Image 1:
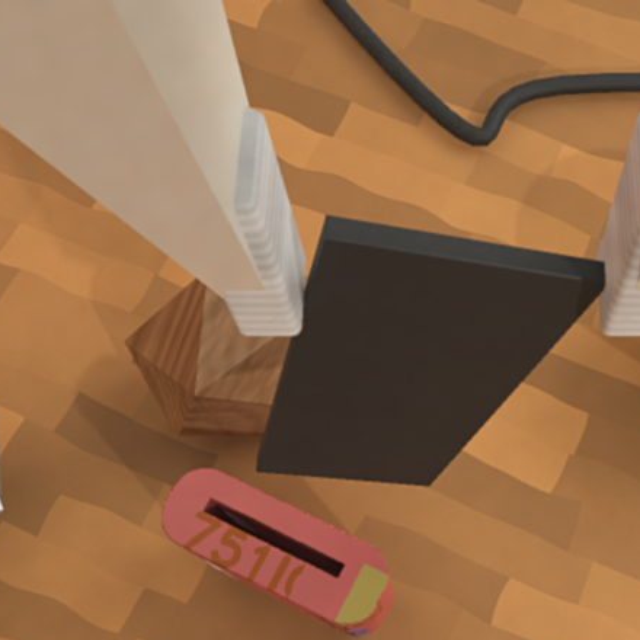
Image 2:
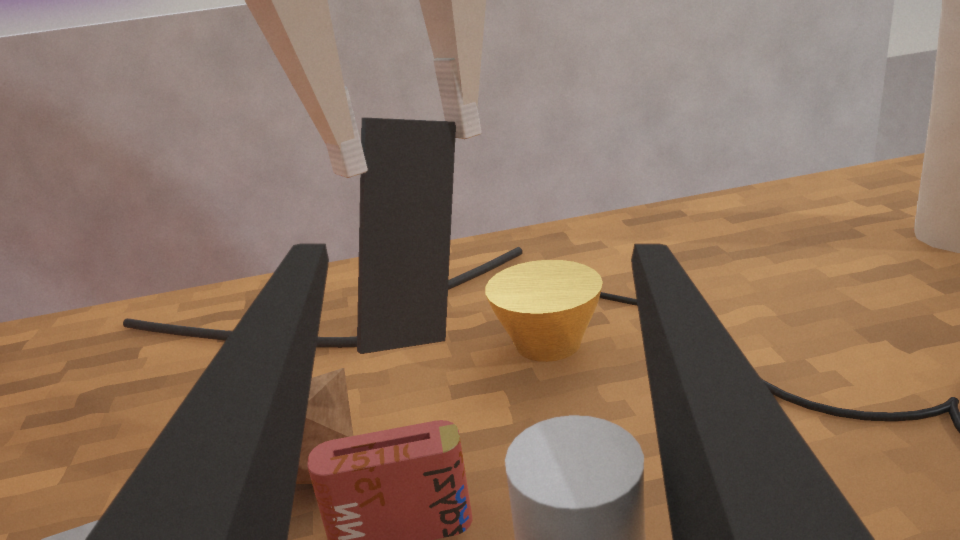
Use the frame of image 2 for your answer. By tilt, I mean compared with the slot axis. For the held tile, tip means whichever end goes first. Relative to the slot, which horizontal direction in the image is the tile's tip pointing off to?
Left

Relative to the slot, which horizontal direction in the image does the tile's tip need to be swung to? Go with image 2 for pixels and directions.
Right

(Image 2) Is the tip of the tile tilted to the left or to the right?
The tip is tilted to the left.

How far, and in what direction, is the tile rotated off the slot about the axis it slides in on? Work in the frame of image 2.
26 degrees counterclockwise

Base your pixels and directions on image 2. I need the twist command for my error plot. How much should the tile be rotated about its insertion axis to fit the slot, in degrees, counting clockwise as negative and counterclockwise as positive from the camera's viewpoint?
-26°

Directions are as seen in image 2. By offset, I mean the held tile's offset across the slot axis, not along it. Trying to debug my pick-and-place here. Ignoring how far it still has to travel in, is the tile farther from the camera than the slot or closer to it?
Farther

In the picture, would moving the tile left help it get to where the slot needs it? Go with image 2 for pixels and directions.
Yes

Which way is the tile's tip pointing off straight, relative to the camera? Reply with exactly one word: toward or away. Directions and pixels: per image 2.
toward
